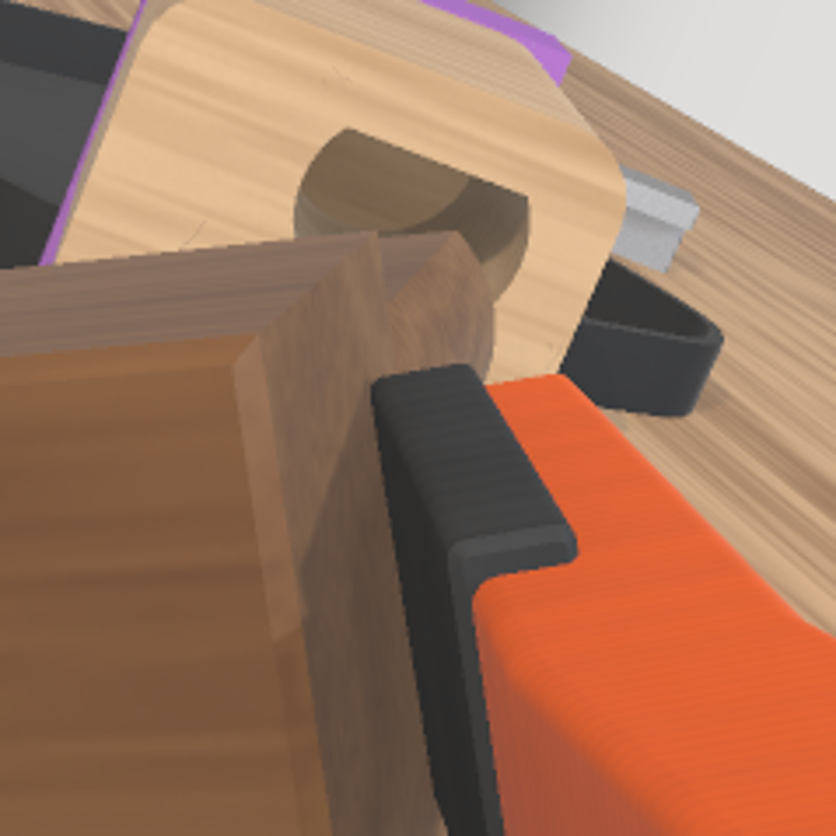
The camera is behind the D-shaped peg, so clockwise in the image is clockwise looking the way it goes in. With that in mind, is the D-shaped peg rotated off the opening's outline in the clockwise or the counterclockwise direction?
It's rotated off in the counterclockwise direction.
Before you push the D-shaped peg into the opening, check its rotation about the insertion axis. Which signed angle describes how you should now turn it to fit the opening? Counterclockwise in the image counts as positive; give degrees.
-30.5°
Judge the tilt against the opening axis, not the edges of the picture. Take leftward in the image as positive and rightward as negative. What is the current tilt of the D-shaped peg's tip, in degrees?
-13.9°
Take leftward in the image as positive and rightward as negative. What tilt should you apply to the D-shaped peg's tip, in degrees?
13.9°
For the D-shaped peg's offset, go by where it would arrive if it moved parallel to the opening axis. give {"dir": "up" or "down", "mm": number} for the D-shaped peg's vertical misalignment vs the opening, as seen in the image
{"dir": "up", "mm": 2}
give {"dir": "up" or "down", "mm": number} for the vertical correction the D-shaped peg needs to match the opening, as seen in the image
{"dir": "down", "mm": 2}
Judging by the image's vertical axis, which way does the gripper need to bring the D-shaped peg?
Down
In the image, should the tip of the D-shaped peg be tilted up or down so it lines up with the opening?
up
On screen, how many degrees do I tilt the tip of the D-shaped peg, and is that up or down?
4.3°, up
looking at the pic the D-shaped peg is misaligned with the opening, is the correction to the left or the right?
to the right
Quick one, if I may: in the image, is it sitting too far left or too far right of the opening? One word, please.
left
